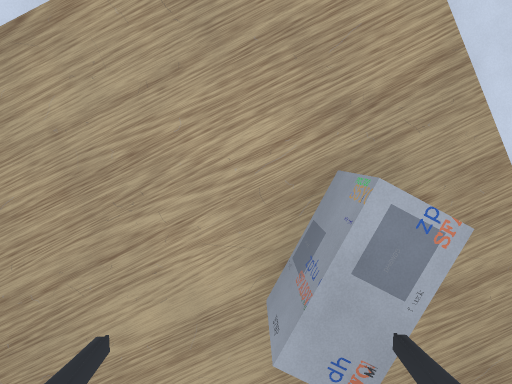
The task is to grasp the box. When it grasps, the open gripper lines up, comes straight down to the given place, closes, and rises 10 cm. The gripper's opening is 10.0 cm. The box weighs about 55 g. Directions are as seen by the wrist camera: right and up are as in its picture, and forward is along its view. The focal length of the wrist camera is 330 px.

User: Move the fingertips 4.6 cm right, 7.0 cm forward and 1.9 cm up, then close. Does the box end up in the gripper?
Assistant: Yes

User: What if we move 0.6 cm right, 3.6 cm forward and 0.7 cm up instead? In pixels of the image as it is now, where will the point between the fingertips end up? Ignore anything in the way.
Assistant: (266, 290)

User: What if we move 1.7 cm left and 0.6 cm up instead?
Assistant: (204, 326)
